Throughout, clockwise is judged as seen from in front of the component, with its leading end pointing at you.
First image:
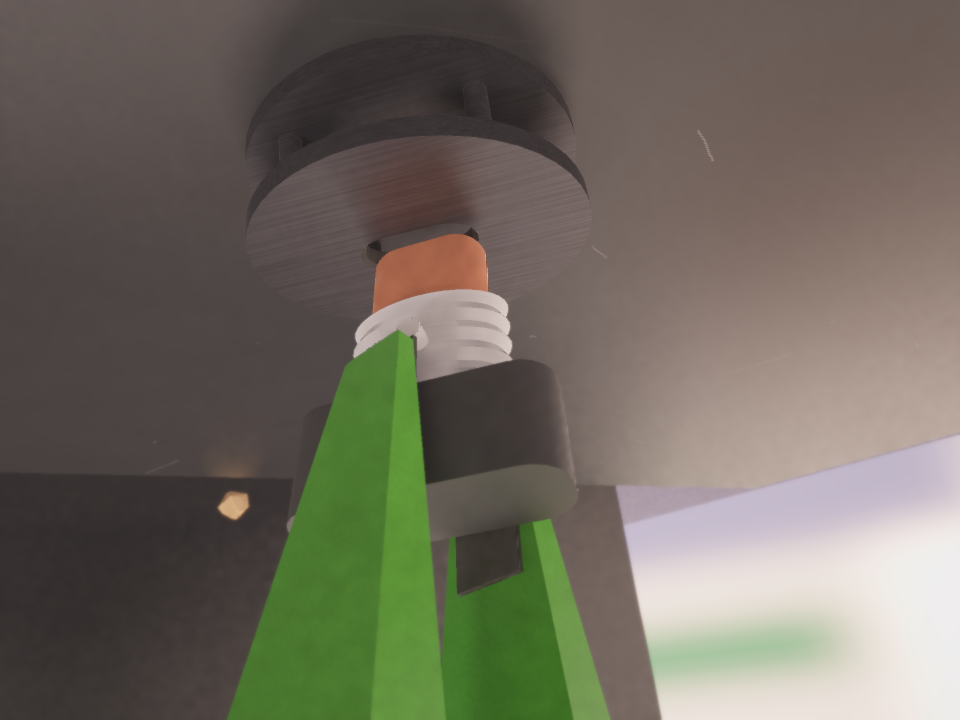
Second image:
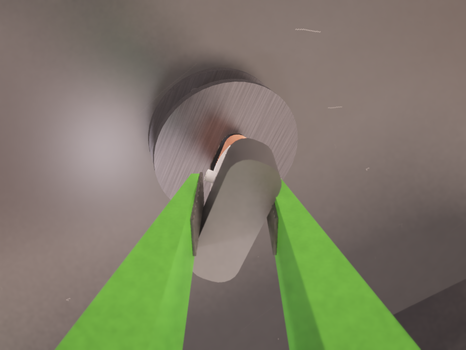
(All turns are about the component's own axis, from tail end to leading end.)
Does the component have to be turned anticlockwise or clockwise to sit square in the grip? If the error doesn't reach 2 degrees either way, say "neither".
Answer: Clockwise
